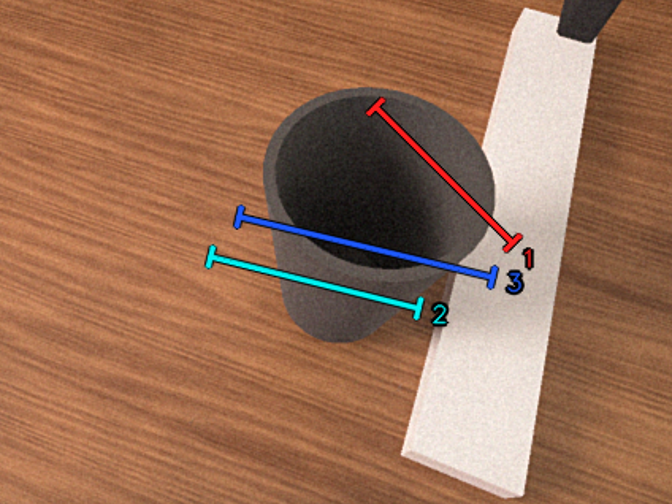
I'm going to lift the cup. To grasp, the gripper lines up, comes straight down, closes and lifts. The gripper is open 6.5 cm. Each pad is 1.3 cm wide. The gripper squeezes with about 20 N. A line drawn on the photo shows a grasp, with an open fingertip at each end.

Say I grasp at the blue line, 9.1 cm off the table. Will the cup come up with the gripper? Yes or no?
No
